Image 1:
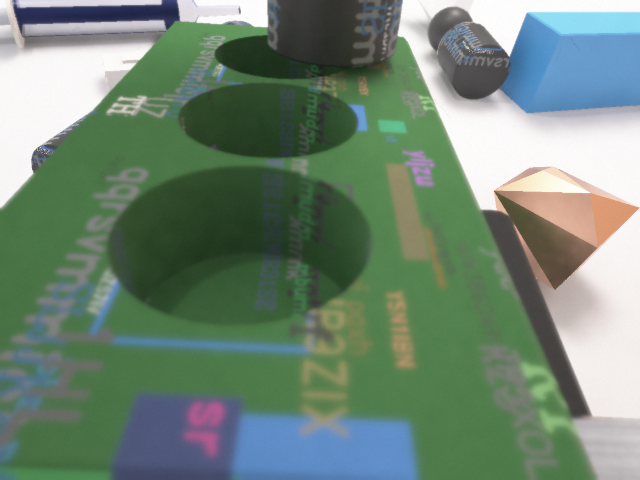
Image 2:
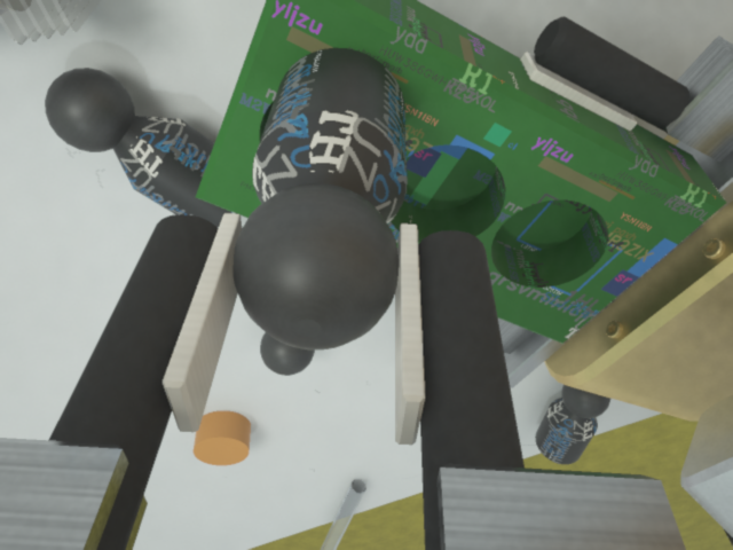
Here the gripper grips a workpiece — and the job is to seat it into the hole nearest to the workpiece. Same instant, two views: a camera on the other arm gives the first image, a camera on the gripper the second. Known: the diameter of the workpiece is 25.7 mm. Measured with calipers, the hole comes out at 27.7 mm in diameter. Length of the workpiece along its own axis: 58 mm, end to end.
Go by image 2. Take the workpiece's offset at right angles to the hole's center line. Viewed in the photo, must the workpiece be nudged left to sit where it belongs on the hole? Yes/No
Yes
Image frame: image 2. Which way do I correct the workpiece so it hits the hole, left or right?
left
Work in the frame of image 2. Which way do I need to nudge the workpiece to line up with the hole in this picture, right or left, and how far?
Left, 2.2 mm
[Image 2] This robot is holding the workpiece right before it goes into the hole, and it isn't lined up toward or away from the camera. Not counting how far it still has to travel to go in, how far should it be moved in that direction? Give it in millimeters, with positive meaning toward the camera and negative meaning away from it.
-9.3 mm
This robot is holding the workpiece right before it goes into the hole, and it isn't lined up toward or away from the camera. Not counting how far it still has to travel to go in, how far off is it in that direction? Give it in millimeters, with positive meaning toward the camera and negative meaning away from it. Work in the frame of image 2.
+9.3 mm
